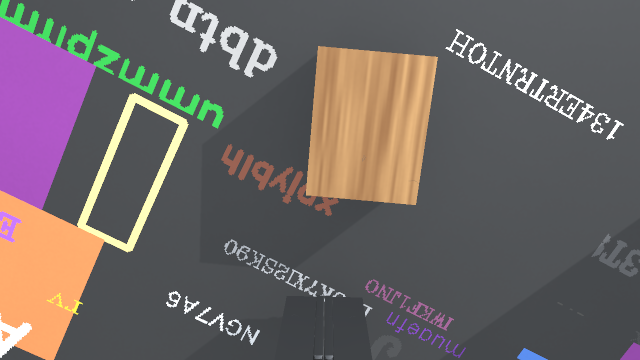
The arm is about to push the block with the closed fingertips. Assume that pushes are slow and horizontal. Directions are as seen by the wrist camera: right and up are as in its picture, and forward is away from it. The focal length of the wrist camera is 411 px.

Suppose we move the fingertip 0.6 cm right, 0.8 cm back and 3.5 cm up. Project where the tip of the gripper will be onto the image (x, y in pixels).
[356, 175]

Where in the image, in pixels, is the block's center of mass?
[365, 125]

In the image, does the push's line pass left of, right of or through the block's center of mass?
Through it

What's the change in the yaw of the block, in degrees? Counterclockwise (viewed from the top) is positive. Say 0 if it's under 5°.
0
